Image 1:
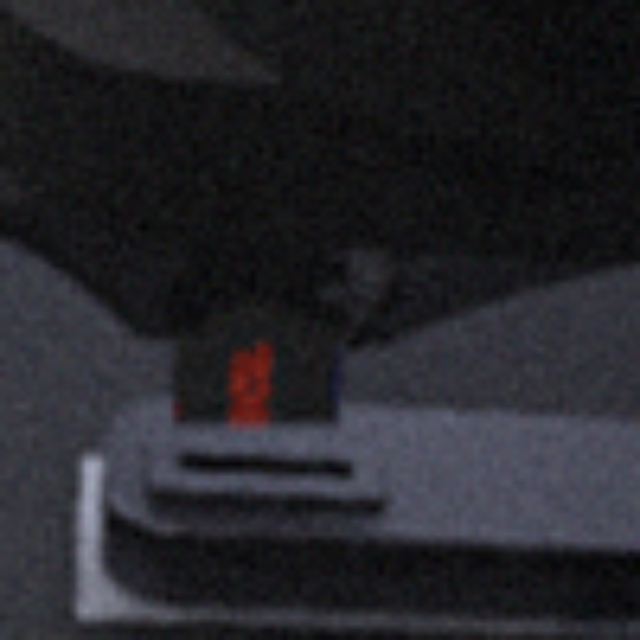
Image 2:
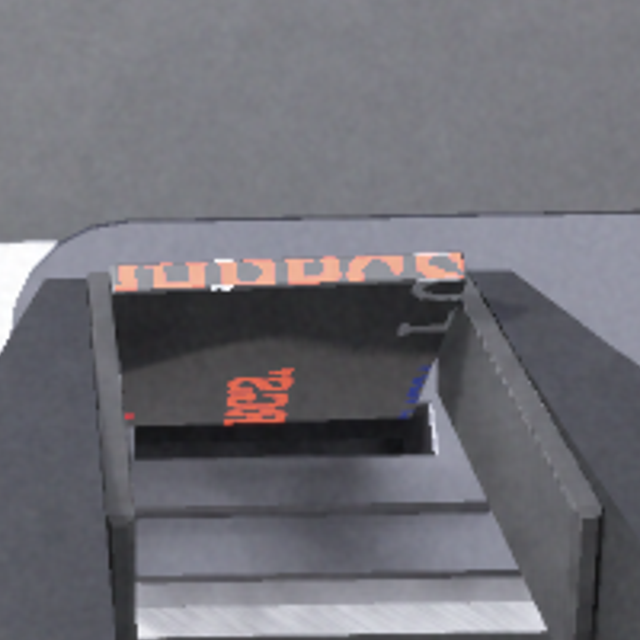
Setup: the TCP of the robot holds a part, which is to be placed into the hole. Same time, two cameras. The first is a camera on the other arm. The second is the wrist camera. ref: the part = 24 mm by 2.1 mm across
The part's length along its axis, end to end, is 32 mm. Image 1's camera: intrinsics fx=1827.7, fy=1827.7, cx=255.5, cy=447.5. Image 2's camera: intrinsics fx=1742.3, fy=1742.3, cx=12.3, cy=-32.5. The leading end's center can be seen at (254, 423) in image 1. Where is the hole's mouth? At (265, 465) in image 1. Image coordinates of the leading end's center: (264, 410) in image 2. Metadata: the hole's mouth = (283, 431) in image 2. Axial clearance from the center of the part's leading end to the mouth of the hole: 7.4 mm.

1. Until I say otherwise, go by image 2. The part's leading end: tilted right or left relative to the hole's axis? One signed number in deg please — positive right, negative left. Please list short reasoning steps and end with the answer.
Leading end at (264, 410)
30 mm back along its center line: (285, 282)
If it were straight, that would be at (314, 303)
The difference has a component of 26.7 px left
At about 14.54 px/mm, that's 26.7 / 14.54 = 1.8 mm
Its rear end leans asin(1.8 / 30) = 3° that way, so its leading end points right
Answer: 3
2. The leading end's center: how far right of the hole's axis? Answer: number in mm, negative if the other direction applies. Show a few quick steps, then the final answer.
Leading end at (264, 410), hole at (283, 431)
Gap along the axis ≈ 7.4 mm
Pushed straight in, it lands at (255, 431)
Its miss has a component of 27.8 px left
Scale that way ≈ 11.43 px/mm
Offset = 27.8 / 11.43 = 2.4 mm
Answer: -2.4
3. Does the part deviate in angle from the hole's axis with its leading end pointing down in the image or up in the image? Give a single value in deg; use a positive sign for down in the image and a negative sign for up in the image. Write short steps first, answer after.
Leading end at (264, 410)
30 mm back along its center line: (285, 282)
If it were straight, that would be at (314, 303)
The difference has a component of 21.8 px up in the image
At about 14.12 px/mm, that's 21.8 / 14.12 = 1.5 mm
Its rear end leans asin(1.5 / 30) = 3° that way, so its leading end points down in the image
Answer: 3
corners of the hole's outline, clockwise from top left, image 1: (177, 452), (351, 460), (354, 478), (178, 469)
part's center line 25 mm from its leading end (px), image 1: (261, 271)
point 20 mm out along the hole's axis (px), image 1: (280, 353)
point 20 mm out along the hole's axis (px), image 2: (314, 370)
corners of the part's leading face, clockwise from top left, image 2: (121, 402), (407, 393), (411, 417), (122, 427)
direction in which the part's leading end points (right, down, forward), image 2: [0.08, 0.51, 0.86]
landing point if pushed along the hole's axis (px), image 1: (249, 464)
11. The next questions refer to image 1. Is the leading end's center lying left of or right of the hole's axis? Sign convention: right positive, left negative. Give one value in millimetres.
-2.4
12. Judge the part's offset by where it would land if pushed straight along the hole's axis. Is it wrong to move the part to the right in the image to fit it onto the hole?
No
